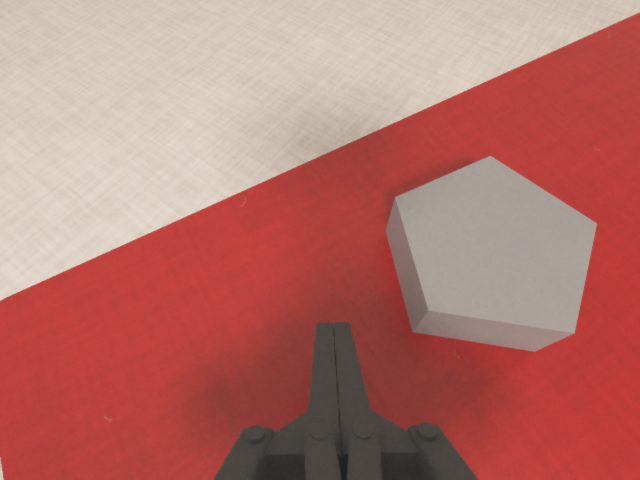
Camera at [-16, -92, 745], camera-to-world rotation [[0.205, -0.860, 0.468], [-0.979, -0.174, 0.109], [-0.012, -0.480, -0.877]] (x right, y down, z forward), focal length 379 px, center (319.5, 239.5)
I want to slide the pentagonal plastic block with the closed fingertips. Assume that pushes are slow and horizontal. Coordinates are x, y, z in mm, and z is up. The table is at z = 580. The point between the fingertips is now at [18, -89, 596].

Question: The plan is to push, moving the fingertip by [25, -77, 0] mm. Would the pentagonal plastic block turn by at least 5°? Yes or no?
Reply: Yes

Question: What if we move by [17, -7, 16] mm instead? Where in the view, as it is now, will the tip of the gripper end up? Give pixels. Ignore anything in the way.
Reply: [362, 295]

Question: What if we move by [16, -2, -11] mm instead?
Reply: [345, 317]

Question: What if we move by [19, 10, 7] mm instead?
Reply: [318, 291]
